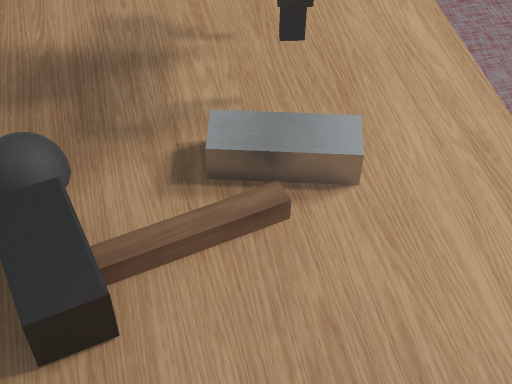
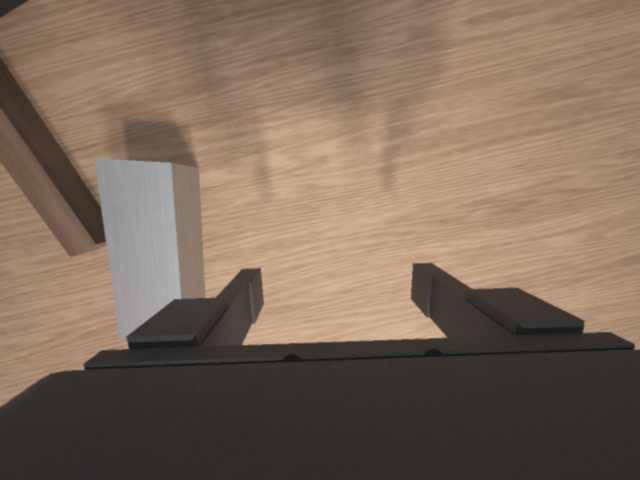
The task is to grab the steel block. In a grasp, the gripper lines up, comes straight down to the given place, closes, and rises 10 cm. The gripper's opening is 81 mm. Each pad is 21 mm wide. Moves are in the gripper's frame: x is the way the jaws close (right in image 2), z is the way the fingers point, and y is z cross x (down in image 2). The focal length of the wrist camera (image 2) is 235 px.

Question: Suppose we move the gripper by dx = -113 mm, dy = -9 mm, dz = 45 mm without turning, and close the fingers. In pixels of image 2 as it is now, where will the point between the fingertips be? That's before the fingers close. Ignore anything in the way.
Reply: [174, 252]

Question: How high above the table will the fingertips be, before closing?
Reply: 21 mm

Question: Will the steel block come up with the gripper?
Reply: Yes

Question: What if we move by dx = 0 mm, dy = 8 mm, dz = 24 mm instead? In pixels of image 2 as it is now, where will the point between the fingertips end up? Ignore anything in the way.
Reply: [334, 281]

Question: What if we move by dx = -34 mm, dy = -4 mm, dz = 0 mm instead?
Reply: [274, 279]

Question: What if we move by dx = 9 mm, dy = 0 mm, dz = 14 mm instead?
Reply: [349, 273]
